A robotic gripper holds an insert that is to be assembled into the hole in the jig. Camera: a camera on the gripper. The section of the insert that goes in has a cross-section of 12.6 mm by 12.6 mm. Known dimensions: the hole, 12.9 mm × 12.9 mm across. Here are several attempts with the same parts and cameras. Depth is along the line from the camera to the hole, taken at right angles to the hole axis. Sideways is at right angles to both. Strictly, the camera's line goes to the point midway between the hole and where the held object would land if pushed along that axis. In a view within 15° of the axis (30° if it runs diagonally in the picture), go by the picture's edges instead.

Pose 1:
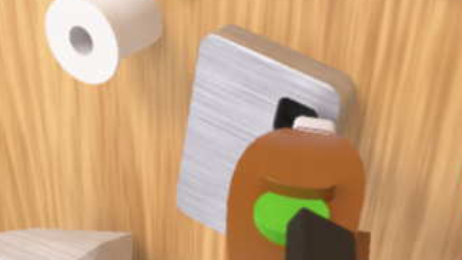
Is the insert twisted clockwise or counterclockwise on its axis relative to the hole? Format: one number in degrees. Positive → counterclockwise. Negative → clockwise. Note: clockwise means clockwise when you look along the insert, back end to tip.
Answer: 8
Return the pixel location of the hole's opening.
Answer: (295, 122)

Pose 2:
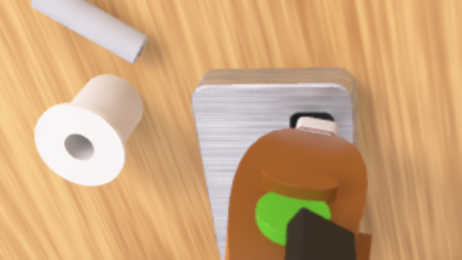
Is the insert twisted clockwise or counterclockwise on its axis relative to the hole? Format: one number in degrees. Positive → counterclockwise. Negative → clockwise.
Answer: -11
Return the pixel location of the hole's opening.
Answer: (312, 132)

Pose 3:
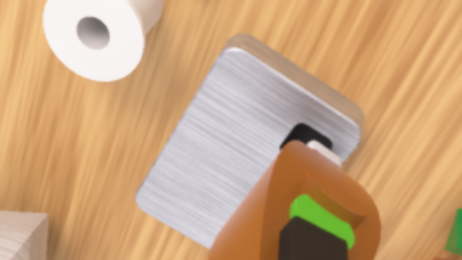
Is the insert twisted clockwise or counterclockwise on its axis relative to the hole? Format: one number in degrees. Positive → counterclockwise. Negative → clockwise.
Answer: -2
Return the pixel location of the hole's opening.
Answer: (305, 147)

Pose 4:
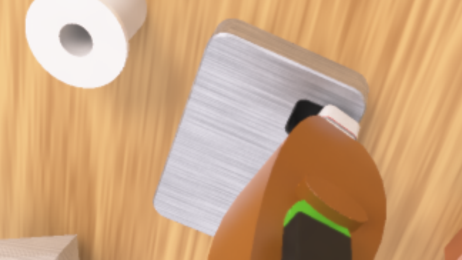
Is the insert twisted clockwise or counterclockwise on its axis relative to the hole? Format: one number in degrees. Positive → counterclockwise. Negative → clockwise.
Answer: -11
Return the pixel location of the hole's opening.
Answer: (311, 123)
